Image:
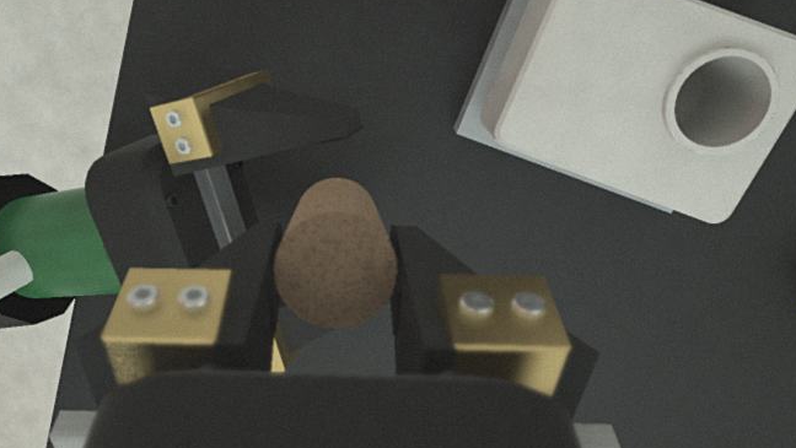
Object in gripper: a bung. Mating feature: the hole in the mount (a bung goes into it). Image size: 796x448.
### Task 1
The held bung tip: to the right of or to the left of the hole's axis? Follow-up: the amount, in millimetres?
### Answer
Left, 104.4 mm
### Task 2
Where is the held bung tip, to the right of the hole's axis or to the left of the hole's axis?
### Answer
Left
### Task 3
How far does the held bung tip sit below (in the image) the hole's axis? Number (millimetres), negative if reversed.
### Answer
29.5
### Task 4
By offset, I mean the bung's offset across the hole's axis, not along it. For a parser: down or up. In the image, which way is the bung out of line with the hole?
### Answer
down
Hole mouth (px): (722, 102)
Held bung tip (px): (336, 218)
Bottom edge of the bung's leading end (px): (336, 256)
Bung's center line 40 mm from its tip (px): (335, 264)
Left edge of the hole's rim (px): (675, 102)
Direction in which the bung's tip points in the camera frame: [0.03, -0.33, 0.94]
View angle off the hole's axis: 24°
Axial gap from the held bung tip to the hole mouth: 29.7 mm
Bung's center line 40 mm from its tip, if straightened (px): (313, 263)
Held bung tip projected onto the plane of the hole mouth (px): (347, 195)
